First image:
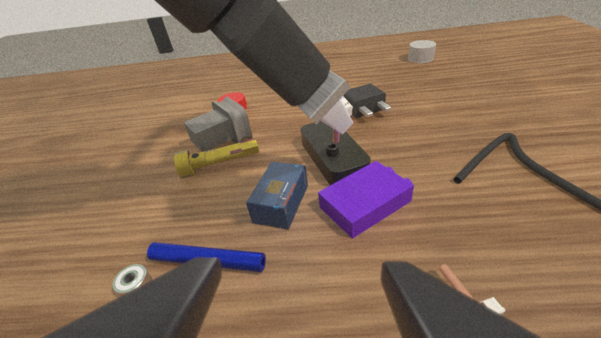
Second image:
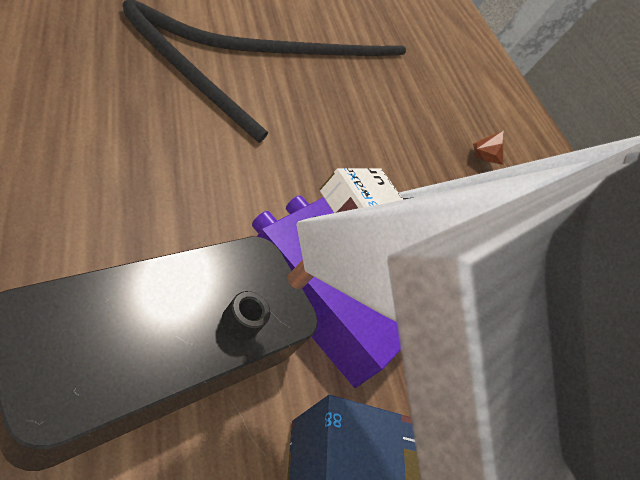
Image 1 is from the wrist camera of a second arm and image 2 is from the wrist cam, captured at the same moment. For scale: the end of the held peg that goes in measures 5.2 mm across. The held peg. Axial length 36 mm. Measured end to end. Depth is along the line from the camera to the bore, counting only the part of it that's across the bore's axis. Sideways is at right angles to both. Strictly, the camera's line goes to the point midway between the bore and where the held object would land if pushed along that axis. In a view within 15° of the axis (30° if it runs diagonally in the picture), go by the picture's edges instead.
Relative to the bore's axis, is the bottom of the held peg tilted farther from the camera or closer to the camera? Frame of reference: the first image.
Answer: Farther

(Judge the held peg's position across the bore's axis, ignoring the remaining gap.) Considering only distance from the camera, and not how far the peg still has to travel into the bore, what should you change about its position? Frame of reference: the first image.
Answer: Move it farther from the camera

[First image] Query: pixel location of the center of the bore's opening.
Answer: (332, 145)

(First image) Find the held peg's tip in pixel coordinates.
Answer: (336, 141)

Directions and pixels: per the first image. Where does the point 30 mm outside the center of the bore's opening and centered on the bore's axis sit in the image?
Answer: (330, 114)

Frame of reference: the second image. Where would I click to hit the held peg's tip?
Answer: (294, 282)

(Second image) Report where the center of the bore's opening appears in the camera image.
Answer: (251, 308)

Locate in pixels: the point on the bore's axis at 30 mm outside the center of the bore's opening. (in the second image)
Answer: (303, 245)

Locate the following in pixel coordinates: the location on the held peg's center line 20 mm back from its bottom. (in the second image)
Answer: (338, 237)

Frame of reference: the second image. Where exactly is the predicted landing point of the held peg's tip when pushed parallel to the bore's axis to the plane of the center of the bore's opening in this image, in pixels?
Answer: (278, 300)

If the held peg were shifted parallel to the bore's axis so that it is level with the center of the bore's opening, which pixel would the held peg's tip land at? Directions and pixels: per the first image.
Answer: (336, 151)
